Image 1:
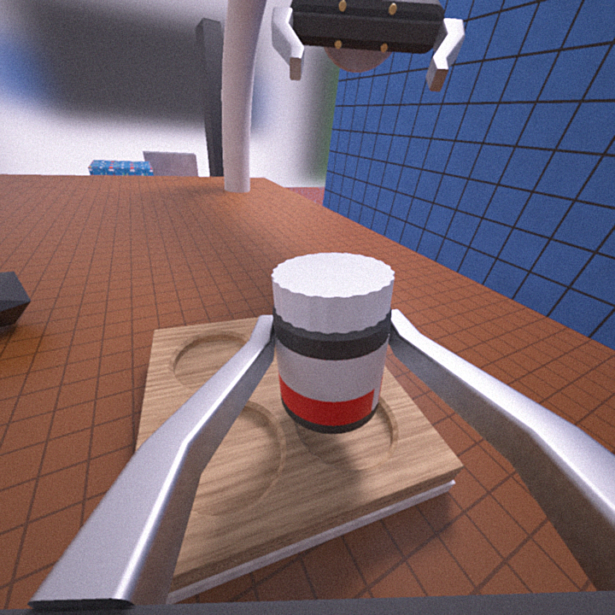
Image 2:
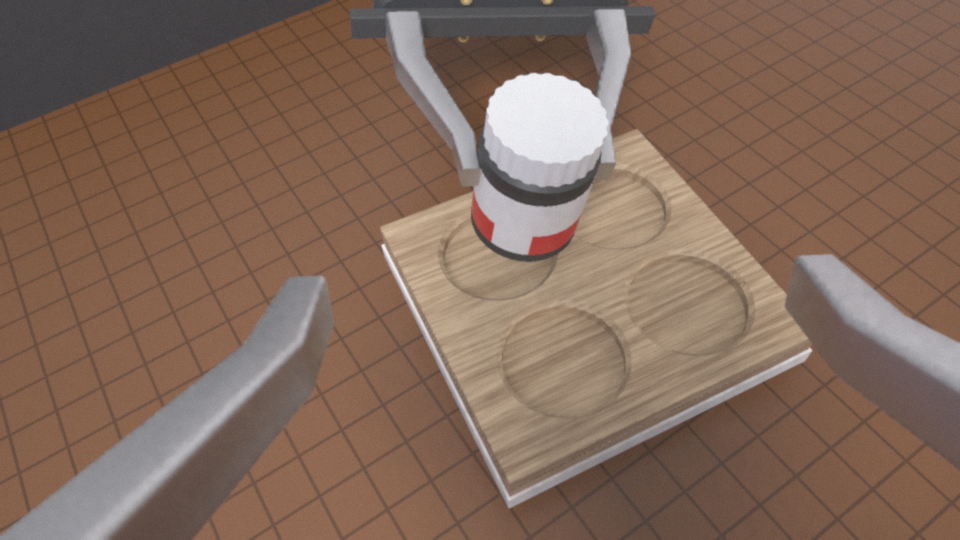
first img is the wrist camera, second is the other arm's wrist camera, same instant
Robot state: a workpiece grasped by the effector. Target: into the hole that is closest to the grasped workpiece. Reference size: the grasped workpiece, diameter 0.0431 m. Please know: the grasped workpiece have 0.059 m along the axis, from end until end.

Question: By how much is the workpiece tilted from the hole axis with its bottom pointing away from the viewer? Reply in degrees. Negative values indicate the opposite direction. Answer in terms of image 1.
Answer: -3
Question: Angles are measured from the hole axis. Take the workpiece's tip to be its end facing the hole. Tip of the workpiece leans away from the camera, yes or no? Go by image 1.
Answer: No
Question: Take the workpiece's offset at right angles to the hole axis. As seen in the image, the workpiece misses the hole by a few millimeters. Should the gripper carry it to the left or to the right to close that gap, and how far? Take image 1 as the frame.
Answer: To the right, 10.0 mm
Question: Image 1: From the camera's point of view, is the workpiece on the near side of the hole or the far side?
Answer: The near side.
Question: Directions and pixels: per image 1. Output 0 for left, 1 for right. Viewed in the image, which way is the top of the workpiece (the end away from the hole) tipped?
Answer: 0
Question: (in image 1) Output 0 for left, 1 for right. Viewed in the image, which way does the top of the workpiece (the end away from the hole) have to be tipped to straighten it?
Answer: 1
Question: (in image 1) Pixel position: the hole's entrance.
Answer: (345, 417)
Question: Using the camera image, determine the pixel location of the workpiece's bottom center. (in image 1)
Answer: (328, 394)
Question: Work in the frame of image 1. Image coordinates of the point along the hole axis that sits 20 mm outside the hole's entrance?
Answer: (353, 391)
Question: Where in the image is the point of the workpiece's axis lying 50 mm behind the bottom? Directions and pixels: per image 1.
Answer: (331, 295)
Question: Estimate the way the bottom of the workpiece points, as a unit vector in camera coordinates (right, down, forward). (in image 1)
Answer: [0.04, 0.87, 0.50]
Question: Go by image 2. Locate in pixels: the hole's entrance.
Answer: (497, 250)
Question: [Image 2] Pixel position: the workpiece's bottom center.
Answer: (522, 219)
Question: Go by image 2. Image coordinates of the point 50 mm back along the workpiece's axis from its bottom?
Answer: (543, 135)
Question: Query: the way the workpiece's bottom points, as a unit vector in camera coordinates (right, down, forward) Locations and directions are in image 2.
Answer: [-0.09, 0.52, 0.85]
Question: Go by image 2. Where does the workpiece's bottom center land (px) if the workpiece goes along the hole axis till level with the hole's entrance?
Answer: (522, 245)
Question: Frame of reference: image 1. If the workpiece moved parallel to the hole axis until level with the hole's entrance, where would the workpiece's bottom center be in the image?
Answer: (323, 417)
